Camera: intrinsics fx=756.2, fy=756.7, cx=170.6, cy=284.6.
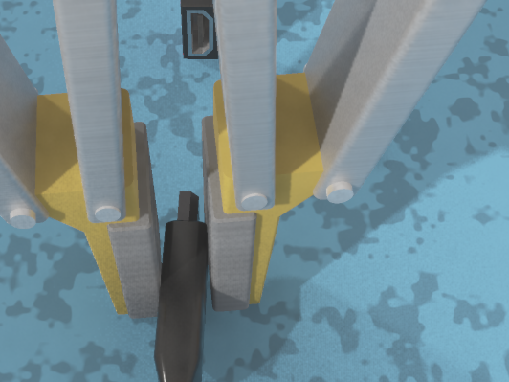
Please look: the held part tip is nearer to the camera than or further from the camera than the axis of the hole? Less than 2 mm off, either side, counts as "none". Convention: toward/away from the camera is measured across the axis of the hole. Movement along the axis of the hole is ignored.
Further
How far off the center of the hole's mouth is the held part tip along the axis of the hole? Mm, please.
53 mm
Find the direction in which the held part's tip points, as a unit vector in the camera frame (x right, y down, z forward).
[0.07, -0.89, 0.46]
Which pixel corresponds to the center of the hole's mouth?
x=200, y=34
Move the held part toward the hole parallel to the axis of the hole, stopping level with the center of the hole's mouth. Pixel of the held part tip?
x=200, y=43
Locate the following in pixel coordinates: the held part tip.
x=190, y=207
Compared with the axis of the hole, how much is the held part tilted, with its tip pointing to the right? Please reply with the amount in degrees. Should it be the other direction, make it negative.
0
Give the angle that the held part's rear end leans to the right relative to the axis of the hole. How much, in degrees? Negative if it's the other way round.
0
